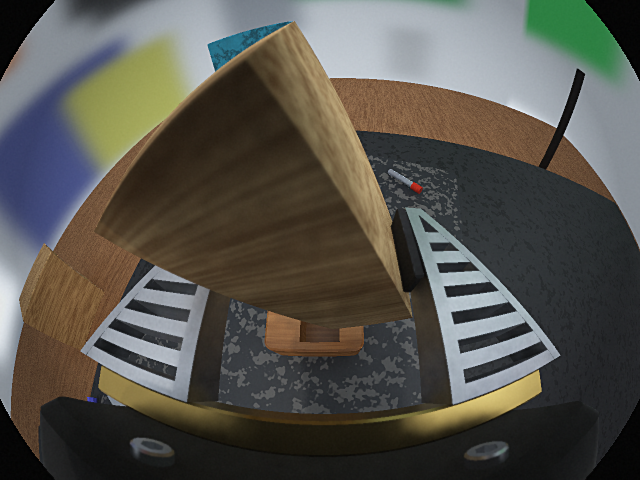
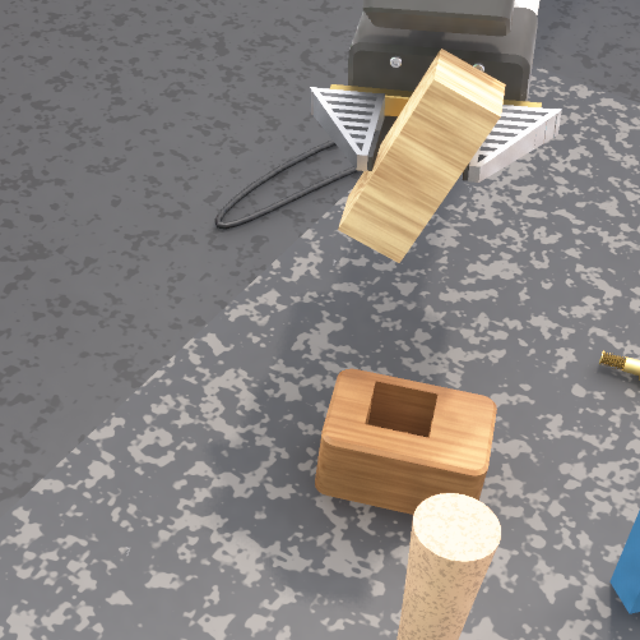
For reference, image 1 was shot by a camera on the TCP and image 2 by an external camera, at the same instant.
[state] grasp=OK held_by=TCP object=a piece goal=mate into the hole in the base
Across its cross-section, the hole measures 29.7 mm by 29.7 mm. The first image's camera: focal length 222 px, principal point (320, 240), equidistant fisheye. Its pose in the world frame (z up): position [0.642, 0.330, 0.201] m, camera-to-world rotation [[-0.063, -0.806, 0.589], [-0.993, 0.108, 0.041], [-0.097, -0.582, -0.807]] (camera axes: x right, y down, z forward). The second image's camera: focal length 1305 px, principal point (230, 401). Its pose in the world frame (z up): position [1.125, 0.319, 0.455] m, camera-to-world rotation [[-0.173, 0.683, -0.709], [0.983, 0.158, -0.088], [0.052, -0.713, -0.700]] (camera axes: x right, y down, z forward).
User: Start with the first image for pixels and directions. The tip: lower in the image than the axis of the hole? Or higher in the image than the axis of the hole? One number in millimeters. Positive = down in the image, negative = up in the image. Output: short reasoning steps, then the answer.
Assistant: Tip at (367, 285), hole at (319, 323)
Gap along the axis ≈ 90.0 mm
Pushed straight in, it lands at (355, 334)
Its miss has a component of 12.4 px down in the image
Scale that way ≈ 1.28 px/mm
Offset = 12.4 / 1.28 = 9.7 mm
=> 9.7

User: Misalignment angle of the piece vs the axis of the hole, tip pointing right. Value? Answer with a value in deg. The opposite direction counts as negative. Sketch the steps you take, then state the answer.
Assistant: Tip at (367, 285)
50 mm back along its center line: (294, 211)
If it were straight, that would be at (387, 174)
The difference has a component of 97.4 px left
At about 5.44 px/mm, that's 97.4 / 5.44 = 17.9 mm
Its top leans asin(17.9 / 50) = 21° that way, so its tip points right
=> 21

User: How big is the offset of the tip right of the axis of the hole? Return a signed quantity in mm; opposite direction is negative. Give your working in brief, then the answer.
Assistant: Tip at (367, 285), hole at (319, 323)
Gap along the axis ≈ 90.0 mm
Pushed straight in, it lands at (355, 334)
Its miss has a component of 35.7 px right
Scale that way ≈ 1.34 px/mm
Offset = 35.7 / 1.34 = 26.6 mm
=> 26.6

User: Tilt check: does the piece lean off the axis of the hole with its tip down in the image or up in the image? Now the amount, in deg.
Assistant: 5° up
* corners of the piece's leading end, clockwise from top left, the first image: (329, 258), (399, 241), (412, 317), (332, 329)
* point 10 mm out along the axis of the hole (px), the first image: (318, 319)
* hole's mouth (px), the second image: (401, 408)
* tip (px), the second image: (373, 229)
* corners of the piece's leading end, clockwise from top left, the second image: (348, 195), (407, 228), (399, 263), (337, 229)
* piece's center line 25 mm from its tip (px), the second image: (403, 184)
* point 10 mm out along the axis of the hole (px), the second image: (405, 393)
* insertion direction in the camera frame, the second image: [-0.05, 0.71, 0.70]
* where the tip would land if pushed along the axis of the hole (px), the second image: (348, 383)

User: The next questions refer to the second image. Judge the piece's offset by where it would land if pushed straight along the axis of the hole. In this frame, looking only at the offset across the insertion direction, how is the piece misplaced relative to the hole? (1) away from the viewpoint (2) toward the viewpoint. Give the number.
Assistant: 1
